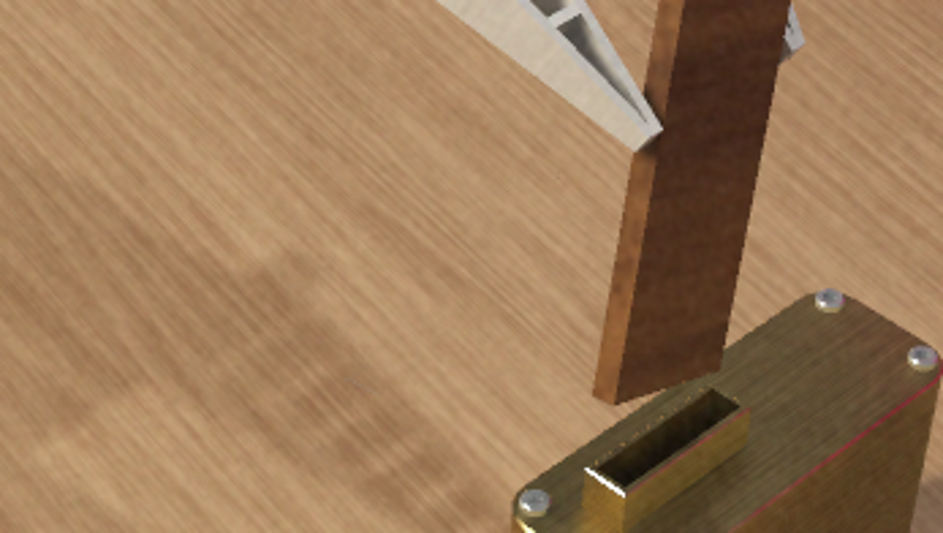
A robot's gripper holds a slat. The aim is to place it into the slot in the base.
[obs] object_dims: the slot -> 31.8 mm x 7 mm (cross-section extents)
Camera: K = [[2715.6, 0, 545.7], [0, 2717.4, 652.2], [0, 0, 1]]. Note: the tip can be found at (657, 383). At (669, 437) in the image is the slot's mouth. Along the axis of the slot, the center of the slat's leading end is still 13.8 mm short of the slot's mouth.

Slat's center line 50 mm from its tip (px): (705, 116)
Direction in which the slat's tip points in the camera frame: [-0.15, 0.86, 0.48]
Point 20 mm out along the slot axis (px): (678, 354)
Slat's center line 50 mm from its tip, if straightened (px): (681, 156)
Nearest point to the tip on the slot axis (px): (675, 380)
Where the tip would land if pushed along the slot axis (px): (651, 440)

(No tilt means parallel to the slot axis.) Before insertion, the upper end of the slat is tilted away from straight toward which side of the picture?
Right

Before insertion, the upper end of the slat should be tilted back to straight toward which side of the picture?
Left

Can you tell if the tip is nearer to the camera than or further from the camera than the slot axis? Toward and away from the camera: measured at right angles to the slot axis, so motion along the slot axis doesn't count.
Nearer

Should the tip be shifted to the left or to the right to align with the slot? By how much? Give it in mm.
Right, 3.3 mm

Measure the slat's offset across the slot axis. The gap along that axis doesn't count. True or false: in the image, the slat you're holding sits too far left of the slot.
True

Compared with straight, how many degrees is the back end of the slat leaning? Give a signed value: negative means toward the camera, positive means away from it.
+18°

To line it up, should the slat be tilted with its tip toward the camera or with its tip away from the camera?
Tilt it 18° with its tip away from the camera.
